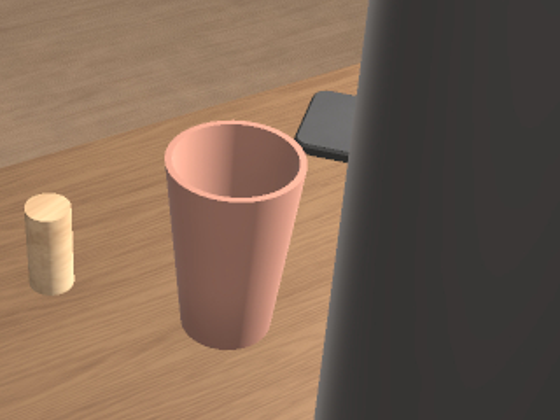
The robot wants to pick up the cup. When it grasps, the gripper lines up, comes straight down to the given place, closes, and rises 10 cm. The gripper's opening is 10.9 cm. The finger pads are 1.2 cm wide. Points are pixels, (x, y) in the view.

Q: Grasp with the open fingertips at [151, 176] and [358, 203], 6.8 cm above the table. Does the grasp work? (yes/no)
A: no
